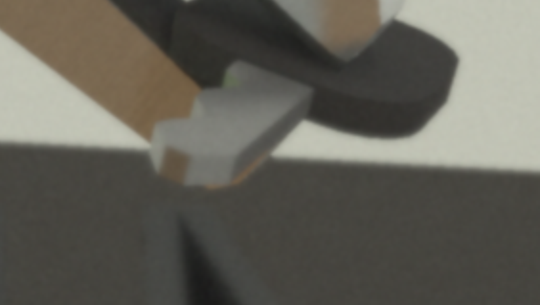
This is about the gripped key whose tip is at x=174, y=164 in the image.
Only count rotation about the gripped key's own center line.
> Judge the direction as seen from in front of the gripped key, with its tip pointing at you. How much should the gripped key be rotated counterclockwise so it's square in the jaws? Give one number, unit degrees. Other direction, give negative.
-24
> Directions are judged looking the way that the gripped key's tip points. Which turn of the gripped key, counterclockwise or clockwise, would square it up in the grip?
counterclockwise
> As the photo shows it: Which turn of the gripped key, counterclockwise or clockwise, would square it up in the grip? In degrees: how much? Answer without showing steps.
clockwise, 24°
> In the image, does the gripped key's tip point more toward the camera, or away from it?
toward
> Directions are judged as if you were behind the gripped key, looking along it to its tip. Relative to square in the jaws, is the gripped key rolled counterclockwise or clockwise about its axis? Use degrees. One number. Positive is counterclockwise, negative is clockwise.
-24
